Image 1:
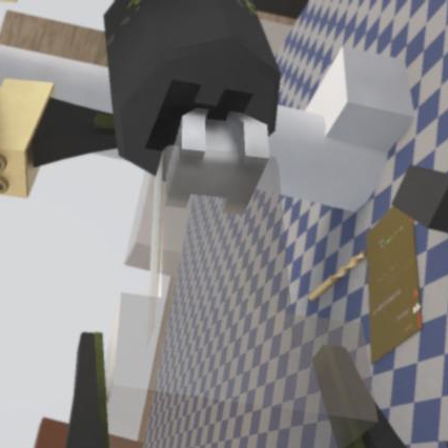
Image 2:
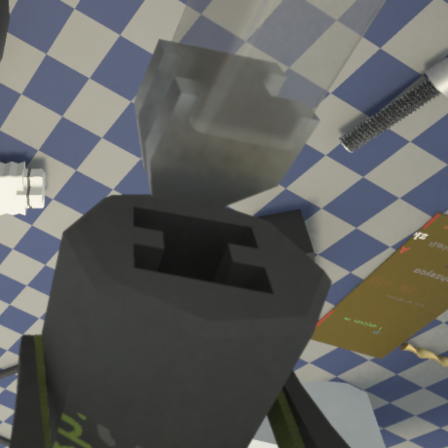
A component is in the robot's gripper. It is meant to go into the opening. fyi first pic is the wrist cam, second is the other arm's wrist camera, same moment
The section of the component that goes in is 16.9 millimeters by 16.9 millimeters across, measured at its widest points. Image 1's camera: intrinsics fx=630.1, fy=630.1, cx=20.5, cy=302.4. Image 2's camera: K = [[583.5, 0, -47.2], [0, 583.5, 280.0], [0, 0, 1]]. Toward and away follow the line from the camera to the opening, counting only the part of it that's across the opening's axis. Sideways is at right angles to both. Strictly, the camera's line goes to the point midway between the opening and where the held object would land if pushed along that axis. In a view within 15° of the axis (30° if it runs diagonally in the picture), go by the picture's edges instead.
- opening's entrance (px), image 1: [196, 122]
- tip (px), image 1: [213, 127]
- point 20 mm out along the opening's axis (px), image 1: [209, 178]
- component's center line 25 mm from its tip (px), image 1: [214, 213]
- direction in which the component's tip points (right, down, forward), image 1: [0.15, -0.83, 0.53]
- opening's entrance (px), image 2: [196, 246]
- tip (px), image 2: [178, 185]
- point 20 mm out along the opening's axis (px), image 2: [243, 121]
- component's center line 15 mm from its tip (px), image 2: [226, 89]
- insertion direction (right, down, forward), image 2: [-0.07, 0.80, 0.59]
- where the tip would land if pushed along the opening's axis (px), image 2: [160, 238]
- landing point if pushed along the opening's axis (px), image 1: [207, 102]
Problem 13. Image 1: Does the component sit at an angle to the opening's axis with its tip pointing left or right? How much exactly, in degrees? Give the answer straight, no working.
9° right
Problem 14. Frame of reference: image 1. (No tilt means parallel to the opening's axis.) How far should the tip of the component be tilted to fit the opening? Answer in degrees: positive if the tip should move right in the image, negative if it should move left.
-9°
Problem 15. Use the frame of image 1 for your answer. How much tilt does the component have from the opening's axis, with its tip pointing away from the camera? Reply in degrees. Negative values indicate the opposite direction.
-3
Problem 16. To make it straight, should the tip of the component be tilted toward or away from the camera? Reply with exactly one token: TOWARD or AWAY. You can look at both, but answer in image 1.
AWAY
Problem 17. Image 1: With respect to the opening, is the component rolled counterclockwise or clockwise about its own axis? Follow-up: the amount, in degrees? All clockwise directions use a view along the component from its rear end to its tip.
9° counterclockwise
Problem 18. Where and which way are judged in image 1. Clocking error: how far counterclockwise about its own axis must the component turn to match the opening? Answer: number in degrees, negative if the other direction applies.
-9
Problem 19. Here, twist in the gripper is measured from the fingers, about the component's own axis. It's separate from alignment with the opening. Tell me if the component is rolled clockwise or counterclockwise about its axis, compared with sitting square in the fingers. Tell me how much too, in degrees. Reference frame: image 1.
2° counterclockwise
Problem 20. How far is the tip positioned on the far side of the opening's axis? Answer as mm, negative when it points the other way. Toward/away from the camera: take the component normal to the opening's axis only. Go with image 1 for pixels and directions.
-4
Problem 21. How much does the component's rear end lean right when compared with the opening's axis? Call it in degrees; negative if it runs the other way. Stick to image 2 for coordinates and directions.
8
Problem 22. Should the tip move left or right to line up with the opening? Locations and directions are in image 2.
right
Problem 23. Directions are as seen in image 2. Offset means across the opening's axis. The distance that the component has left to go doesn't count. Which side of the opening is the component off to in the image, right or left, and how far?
Left, 5 mm
